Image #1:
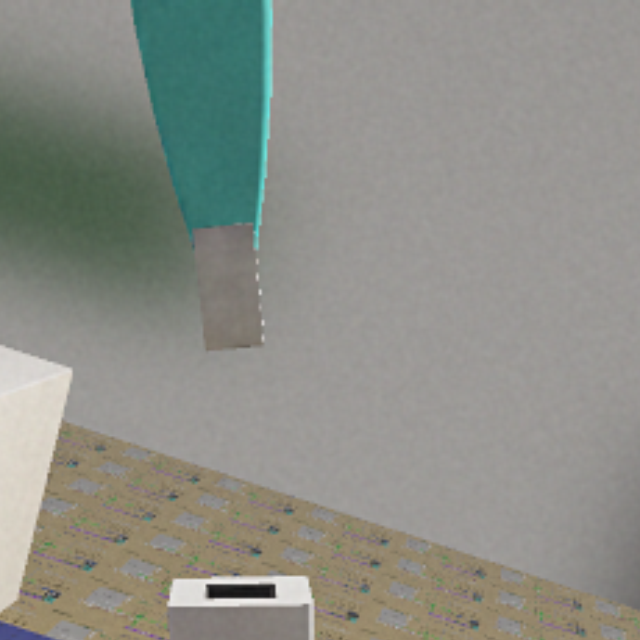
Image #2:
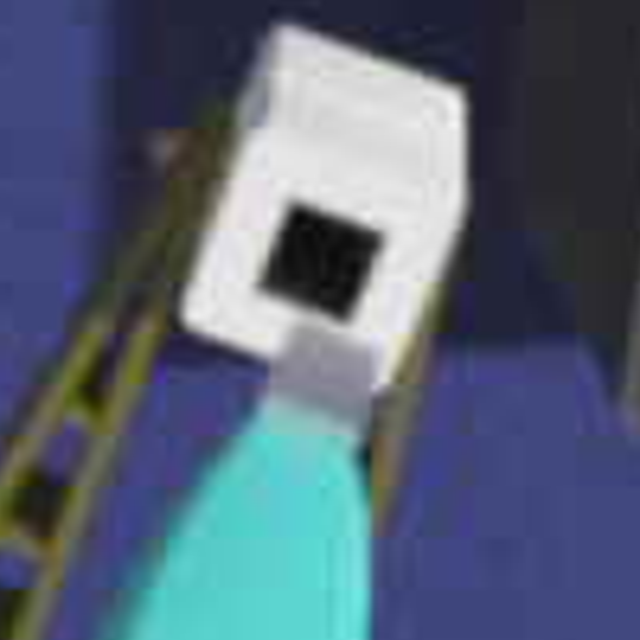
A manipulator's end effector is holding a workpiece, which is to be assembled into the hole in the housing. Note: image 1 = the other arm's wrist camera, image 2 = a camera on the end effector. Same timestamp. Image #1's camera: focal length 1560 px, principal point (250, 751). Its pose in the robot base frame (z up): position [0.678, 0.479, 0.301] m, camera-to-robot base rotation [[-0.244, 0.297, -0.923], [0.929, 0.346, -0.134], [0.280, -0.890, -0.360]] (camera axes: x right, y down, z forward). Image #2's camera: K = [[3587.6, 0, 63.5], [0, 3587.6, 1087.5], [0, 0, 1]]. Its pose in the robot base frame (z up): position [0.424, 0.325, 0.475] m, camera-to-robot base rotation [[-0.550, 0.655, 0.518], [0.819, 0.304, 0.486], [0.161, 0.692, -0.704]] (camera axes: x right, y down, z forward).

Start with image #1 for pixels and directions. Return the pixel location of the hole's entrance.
(240, 591)
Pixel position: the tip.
(235, 345)
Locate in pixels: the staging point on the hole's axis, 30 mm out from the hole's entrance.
(234, 317)
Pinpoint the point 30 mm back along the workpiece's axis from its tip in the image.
(206, 49)
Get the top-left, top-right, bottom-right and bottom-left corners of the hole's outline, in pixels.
(208, 585), (271, 583), (273, 596), (207, 598)
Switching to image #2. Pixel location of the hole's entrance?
(320, 262)
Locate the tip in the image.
(322, 372)
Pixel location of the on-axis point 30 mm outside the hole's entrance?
(301, 434)
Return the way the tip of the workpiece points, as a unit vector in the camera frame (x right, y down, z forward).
[0.19, -0.58, 0.79]
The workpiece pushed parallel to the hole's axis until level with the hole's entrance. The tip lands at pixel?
(337, 222)
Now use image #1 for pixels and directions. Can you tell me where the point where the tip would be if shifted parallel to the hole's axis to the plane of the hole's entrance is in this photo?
(240, 585)
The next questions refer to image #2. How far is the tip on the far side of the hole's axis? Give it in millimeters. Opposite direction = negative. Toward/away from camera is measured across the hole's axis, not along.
-3
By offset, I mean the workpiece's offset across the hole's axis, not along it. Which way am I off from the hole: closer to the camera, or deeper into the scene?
Closer to the camera.
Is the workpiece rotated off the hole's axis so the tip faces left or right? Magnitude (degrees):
Right, 5 degrees
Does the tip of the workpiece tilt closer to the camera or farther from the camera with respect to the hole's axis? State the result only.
Closer
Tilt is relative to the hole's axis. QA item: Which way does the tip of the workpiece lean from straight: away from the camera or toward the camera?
The tip leans 2° toward the camera.
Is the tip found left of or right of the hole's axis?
Right
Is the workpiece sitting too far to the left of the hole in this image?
No
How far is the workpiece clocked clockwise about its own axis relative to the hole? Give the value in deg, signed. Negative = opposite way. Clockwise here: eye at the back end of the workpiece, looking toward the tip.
1
